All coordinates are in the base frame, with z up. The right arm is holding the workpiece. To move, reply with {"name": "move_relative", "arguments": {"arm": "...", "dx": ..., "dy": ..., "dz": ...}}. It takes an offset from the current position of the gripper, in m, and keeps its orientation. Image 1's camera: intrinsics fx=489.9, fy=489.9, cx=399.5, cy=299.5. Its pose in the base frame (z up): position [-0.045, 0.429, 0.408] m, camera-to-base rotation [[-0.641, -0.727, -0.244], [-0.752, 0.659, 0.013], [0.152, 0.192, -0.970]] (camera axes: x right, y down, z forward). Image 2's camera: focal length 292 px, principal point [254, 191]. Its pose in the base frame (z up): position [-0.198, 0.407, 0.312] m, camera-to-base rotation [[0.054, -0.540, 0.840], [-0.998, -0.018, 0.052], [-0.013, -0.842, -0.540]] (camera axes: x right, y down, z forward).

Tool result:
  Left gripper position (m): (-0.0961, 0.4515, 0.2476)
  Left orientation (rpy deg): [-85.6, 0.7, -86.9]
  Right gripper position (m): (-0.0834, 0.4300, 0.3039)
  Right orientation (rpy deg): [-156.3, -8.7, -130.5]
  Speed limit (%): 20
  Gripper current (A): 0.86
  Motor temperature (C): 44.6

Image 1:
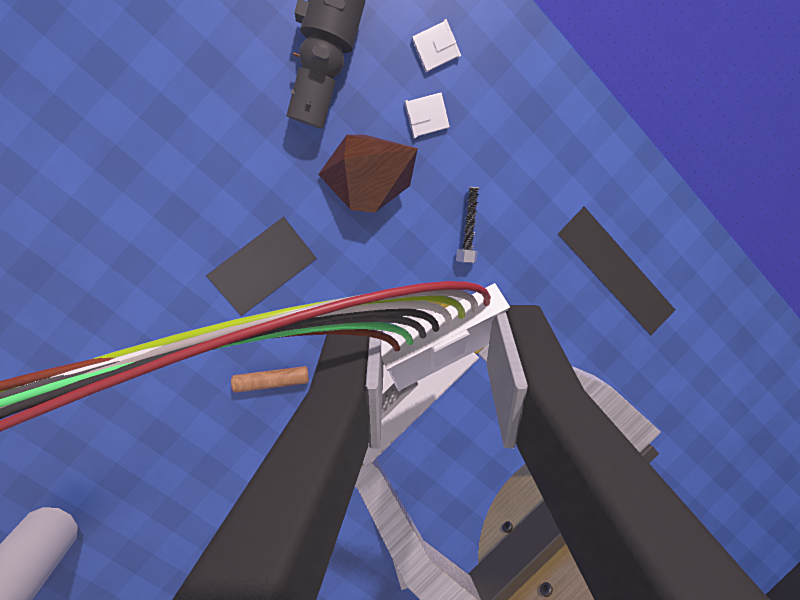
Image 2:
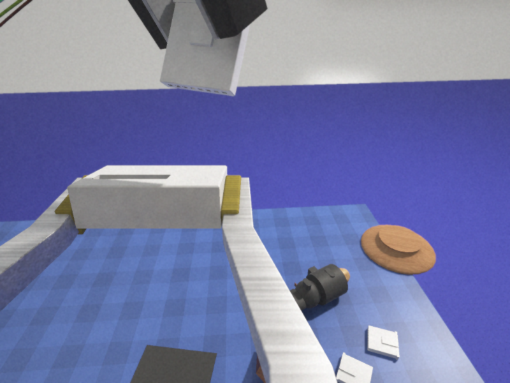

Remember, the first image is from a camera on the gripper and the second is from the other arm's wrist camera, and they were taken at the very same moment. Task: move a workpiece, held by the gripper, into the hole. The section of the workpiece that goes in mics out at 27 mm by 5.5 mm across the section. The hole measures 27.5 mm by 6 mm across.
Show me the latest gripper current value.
0.86 A
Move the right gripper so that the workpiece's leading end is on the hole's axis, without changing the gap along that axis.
{"name": "move_relative", "arguments": {"arm": "right", "dx": -0.0045, "dy": 0.0253, "dz": 0.0011}}
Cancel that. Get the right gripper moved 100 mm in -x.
{"name": "move_relative", "arguments": {"arm": "right", "dx": -0.1000, "dy": 0.0000, "dz": 0.0000}}
